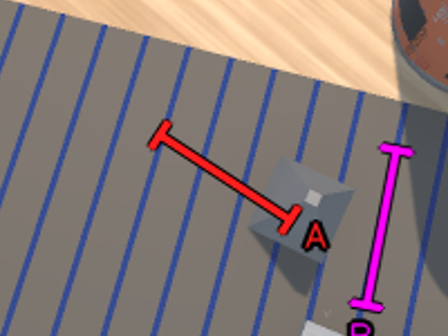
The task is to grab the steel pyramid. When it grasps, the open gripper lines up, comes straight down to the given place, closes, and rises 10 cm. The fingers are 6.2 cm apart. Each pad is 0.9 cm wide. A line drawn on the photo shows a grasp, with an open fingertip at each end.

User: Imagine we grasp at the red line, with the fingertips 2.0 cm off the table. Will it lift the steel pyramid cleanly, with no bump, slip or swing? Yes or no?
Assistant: No
